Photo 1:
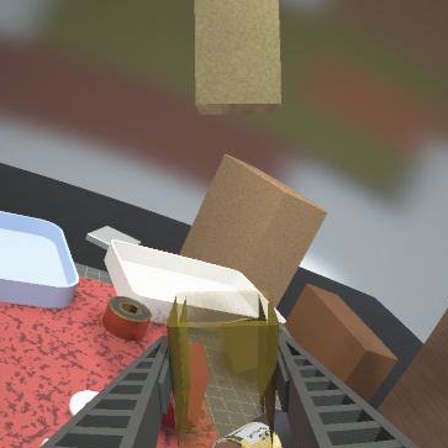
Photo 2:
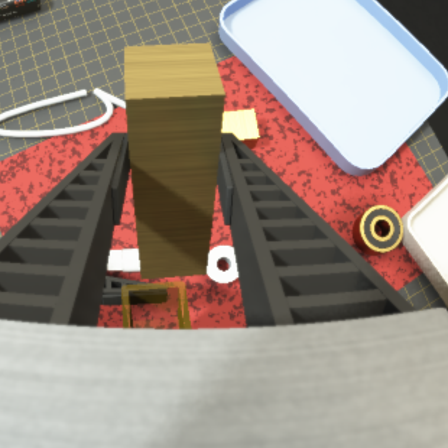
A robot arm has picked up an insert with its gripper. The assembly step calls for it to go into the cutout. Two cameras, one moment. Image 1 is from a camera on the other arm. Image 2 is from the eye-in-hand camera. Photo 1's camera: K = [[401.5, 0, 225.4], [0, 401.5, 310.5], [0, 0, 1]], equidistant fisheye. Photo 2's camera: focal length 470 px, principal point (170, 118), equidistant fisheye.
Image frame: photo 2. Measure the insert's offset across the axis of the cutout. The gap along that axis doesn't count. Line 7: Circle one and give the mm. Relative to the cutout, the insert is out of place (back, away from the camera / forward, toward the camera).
Forward, toward the camera, 5.3 mm
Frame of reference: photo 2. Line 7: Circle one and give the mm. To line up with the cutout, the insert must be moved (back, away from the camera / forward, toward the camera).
Back, away from the camera, 5.3 mm
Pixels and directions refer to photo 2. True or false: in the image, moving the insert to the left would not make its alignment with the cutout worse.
True
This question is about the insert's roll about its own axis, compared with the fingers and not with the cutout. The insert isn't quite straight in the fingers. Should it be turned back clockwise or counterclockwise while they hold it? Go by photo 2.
It should be turned back clockwise, 5 degrees.
